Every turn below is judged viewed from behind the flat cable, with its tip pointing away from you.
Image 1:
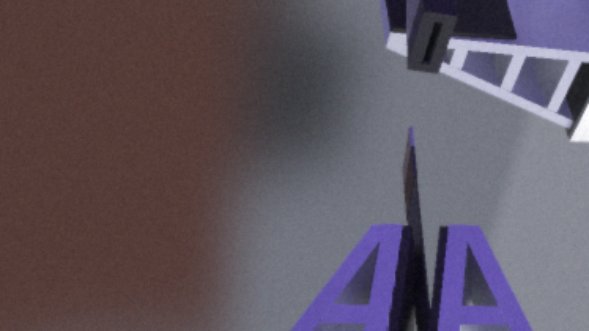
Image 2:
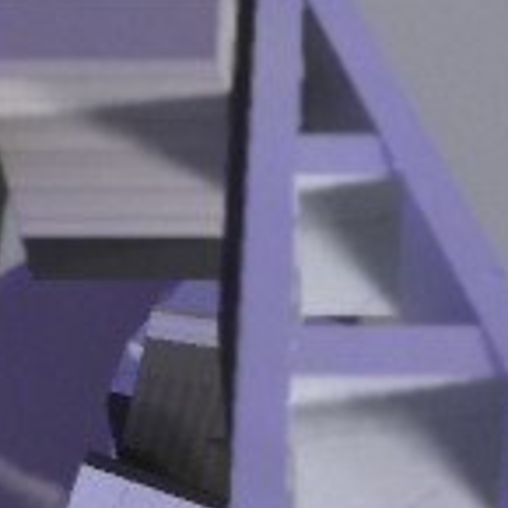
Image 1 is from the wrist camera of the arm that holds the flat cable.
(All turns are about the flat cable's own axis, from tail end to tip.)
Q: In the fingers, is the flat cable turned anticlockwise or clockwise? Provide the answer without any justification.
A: clockwise
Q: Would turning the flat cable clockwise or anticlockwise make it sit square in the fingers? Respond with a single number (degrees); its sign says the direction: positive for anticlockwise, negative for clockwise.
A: 11.4
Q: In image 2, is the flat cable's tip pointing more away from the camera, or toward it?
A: toward
